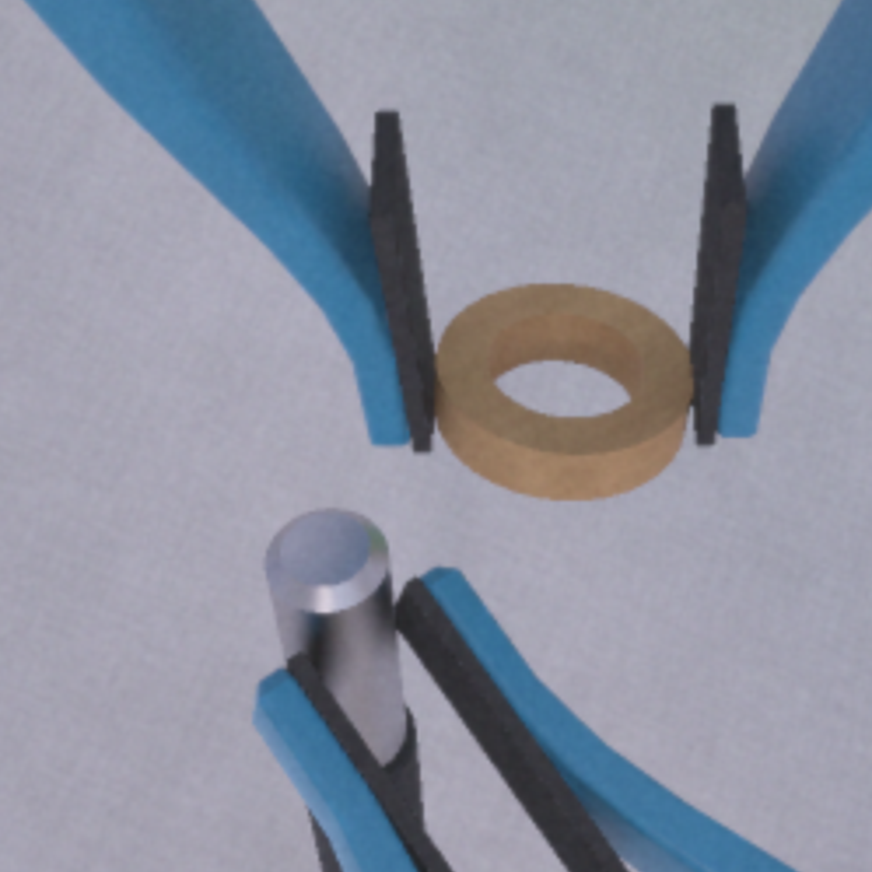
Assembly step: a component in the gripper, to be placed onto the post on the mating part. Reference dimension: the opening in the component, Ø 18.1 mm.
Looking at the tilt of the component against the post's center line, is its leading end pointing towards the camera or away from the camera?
Towards
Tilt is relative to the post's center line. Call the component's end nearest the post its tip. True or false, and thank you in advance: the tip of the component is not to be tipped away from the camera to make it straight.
False
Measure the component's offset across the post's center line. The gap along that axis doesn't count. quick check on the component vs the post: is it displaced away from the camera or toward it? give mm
away from the camera, 15.4 mm
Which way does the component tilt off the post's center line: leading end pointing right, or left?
Left
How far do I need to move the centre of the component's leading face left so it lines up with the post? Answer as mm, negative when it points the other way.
27.5
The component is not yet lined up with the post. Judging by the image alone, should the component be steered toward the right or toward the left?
Toward the left
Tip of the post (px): (325, 549)
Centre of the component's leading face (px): (560, 411)
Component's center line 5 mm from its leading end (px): (564, 379)
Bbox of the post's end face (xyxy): [280, 512, 370, 587]
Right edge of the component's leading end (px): (683, 412)
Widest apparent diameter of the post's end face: 90 px
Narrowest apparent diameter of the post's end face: 73 px
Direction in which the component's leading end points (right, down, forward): [-0.10, 0.74, 0.66]
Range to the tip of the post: 17.1 cm
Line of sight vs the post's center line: 34°
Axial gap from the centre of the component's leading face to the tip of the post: 3.5 mm
